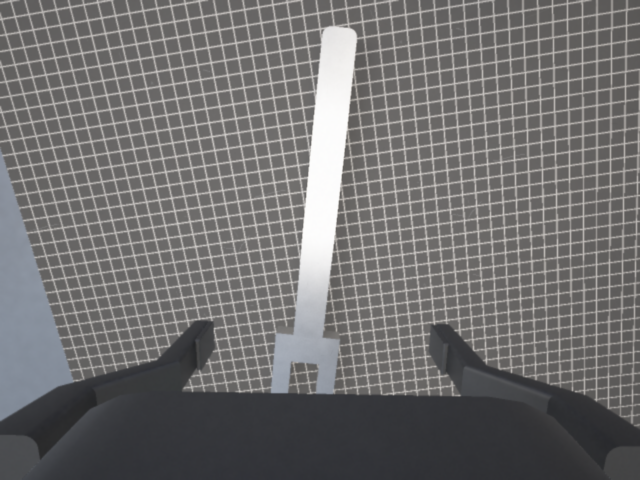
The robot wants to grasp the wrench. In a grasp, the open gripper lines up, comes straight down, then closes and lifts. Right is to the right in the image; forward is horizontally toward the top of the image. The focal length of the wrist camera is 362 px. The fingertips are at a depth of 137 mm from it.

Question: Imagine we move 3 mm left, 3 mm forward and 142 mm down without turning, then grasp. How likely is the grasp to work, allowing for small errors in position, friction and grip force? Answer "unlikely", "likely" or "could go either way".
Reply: could go either way

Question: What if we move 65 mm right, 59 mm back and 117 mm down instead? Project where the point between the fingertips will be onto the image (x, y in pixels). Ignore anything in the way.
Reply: [412, 337]

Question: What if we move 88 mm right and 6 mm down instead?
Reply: [547, 330]

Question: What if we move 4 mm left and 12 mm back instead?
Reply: [311, 366]
